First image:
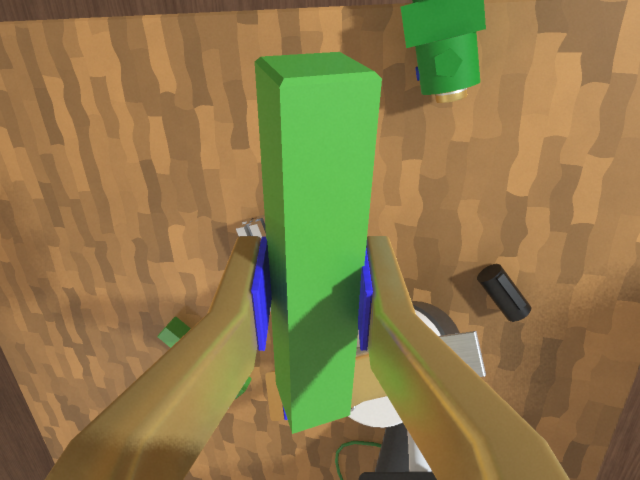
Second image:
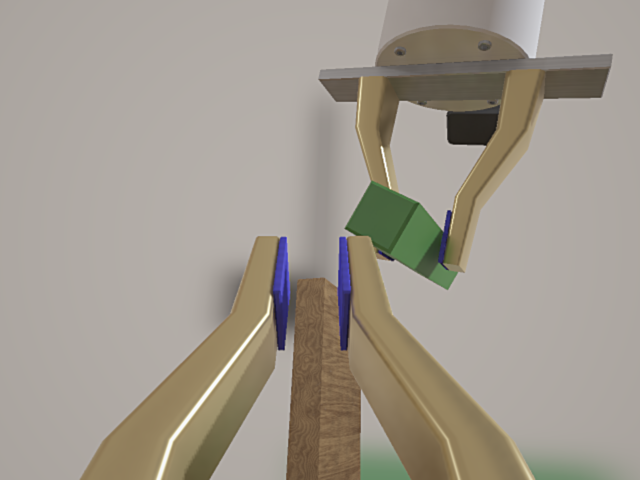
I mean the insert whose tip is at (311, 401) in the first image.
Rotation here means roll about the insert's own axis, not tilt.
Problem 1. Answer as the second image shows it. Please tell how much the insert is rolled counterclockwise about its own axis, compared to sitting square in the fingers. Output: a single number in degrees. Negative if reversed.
-20
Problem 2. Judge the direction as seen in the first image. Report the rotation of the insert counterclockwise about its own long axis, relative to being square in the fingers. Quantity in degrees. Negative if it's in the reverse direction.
20
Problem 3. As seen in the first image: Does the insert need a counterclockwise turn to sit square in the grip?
No
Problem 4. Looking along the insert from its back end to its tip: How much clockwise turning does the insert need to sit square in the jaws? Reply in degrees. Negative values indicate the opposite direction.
20
